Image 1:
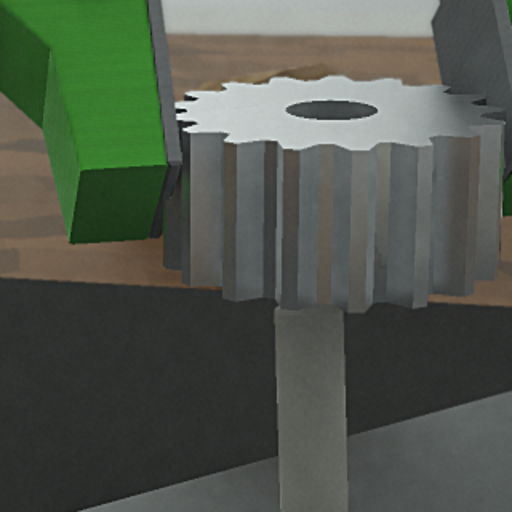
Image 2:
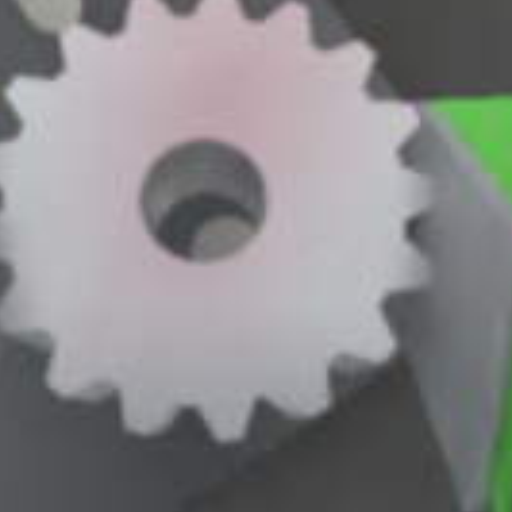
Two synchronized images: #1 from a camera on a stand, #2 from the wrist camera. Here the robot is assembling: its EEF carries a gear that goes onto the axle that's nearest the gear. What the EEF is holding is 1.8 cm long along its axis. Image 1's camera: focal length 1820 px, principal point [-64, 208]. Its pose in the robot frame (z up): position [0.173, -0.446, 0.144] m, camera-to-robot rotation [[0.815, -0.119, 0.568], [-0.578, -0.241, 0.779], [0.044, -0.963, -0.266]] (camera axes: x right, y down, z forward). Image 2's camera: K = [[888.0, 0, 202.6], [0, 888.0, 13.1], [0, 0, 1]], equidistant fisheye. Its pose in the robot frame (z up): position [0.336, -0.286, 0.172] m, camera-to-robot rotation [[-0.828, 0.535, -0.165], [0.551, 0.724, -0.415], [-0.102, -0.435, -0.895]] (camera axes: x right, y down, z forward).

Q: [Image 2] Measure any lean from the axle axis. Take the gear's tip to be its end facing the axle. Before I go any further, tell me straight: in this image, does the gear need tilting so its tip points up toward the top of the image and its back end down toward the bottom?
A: Yes
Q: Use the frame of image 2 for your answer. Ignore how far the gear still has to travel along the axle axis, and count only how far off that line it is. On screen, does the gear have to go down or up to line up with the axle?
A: Down
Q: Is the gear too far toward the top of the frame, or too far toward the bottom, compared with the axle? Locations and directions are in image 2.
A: Too far toward the top
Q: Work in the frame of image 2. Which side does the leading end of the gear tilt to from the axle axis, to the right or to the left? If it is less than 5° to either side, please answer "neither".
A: neither
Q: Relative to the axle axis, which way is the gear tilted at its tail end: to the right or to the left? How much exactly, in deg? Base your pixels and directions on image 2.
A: 1° left
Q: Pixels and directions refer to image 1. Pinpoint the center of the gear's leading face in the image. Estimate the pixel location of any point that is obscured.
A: [328, 259]
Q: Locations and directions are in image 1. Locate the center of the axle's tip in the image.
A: [308, 303]
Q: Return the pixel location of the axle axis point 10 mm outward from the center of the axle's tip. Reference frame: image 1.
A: [306, 220]
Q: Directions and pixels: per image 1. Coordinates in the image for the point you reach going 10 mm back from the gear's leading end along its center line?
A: [329, 177]
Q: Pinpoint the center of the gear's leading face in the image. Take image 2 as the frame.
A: [207, 242]
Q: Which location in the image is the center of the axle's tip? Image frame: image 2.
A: [229, 253]
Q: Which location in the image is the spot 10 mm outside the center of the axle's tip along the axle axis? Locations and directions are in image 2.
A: [231, 249]
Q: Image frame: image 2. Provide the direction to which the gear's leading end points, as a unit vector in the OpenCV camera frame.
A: [0.02, 0.44, 0.90]
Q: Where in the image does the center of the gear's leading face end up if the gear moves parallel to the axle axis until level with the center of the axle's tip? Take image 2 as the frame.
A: [207, 245]
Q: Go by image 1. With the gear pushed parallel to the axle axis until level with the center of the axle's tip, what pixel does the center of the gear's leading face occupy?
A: [329, 303]
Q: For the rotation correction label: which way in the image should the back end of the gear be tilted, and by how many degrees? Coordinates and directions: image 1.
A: Left, 3°
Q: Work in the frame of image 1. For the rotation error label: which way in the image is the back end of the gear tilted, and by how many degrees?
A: Right, 3°
